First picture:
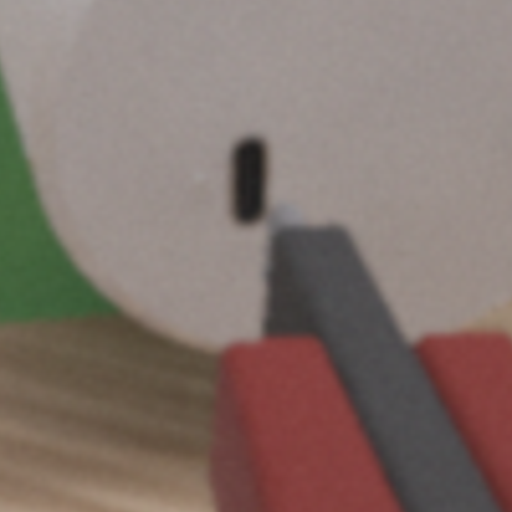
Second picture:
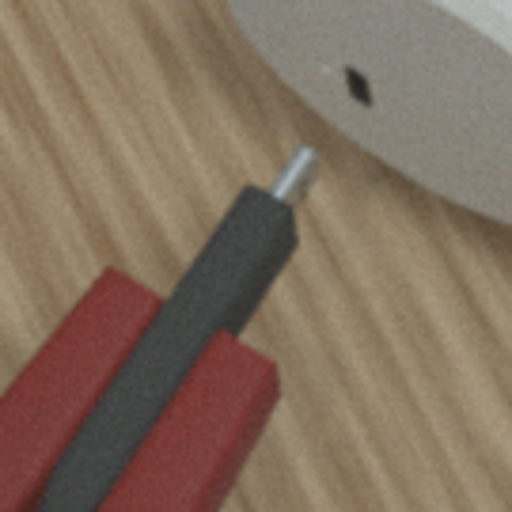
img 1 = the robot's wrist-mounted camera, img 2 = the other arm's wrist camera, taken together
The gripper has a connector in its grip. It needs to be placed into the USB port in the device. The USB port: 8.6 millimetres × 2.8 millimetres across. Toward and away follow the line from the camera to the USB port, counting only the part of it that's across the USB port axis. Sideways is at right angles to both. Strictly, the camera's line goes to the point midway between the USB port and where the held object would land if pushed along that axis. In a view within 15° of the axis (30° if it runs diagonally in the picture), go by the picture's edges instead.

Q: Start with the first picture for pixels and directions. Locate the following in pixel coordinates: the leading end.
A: (279, 243)
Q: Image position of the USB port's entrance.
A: (249, 181)
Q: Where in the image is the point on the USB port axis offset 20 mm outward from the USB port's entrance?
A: (312, 310)
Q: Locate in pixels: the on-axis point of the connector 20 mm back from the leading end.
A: (349, 390)
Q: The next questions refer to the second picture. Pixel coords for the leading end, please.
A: (309, 160)
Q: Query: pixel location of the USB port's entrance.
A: (358, 86)
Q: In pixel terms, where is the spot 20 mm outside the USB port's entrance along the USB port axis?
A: (259, 233)
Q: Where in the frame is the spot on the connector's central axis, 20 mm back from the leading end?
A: (207, 312)
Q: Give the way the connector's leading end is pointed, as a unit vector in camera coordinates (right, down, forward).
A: [0.49, -0.79, 0.36]
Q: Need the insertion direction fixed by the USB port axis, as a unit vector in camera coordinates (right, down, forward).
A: [0.49, -0.79, 0.37]
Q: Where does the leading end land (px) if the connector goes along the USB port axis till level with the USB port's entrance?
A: (358, 86)
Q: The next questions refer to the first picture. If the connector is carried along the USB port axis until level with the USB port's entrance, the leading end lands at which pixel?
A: (249, 181)
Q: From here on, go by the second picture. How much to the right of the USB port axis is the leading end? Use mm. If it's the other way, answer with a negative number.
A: 0.0
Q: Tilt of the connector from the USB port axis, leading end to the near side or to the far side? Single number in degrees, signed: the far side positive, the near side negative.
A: -1
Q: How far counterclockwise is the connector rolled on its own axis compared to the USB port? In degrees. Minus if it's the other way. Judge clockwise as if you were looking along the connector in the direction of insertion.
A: -4
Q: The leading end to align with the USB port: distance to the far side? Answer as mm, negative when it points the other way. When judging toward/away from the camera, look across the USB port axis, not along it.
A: 0.0
